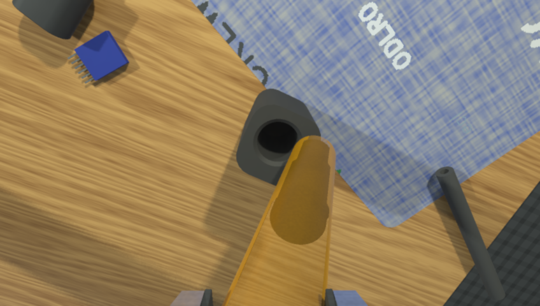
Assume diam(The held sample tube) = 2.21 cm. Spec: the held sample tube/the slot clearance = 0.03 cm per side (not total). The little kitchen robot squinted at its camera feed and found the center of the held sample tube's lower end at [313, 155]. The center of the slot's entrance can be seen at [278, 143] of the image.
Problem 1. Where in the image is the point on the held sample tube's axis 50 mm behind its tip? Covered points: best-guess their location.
[302, 202]

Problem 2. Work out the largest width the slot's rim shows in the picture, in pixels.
42 px

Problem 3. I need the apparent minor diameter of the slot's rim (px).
40 px

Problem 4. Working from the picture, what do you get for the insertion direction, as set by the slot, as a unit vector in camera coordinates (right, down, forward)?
[0.00, -0.34, 0.94]

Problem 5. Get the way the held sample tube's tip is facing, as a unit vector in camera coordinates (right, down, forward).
[0.21, -0.33, 0.92]

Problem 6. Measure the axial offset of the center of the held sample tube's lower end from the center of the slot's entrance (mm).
9.8 mm

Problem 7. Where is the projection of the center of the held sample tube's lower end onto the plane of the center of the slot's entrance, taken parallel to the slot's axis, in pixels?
[311, 149]

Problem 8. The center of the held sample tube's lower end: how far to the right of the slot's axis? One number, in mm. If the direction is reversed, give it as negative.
16.6

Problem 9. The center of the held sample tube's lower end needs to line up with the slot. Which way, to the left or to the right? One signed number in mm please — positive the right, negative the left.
-16.6

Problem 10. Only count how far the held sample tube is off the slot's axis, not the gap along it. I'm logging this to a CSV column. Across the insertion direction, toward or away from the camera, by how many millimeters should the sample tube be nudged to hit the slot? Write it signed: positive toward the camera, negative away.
7.9

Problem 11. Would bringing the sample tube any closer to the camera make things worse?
No

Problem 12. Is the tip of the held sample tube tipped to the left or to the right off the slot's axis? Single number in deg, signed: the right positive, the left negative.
12

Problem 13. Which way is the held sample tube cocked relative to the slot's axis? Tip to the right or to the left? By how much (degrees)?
Right, 12°

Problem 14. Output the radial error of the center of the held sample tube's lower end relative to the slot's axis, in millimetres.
18.3 mm
